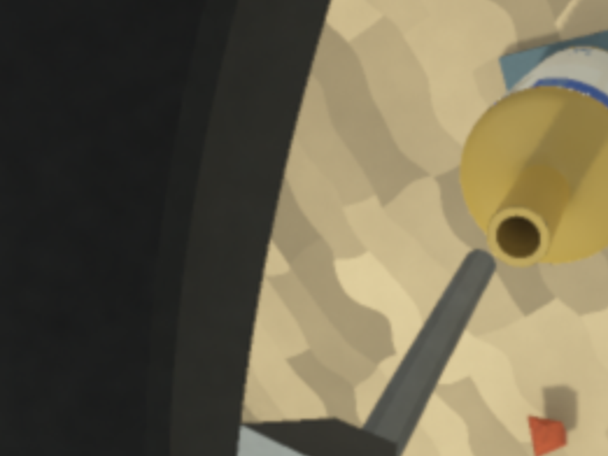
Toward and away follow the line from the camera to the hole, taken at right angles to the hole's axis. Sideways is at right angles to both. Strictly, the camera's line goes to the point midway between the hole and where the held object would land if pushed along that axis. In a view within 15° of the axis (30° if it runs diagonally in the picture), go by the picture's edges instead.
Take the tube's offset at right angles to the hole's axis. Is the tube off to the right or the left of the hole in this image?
The left
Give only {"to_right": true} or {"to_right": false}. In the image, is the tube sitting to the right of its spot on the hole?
{"to_right": false}
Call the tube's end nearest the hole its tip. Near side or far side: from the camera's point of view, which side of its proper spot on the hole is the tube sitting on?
Near side
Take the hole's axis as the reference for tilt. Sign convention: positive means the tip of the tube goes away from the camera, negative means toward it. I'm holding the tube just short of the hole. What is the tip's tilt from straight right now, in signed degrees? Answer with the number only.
-2
